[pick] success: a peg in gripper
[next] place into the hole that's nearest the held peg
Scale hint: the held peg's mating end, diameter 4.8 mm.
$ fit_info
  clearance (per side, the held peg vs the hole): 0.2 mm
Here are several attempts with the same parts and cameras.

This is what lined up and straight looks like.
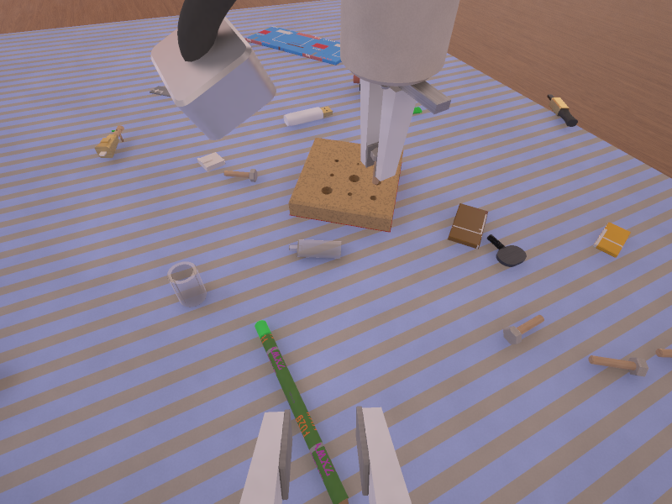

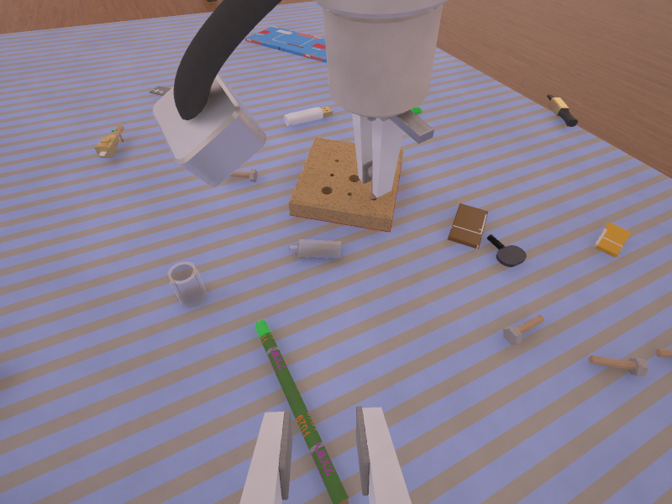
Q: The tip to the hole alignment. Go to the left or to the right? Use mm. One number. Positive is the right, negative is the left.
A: 0.6

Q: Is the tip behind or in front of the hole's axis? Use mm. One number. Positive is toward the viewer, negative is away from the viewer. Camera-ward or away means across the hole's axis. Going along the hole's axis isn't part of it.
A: 1.1
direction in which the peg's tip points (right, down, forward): [0.00, 0.60, 0.80]
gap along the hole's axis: 1.3 mm
